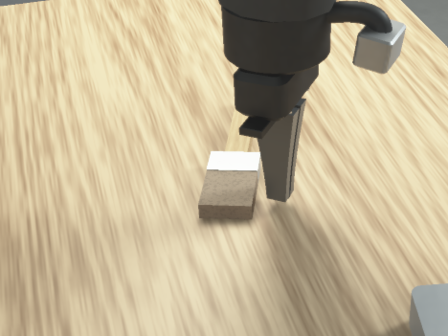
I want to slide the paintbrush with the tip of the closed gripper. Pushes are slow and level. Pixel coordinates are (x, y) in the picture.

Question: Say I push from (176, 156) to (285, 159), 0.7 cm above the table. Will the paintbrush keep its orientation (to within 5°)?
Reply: No.
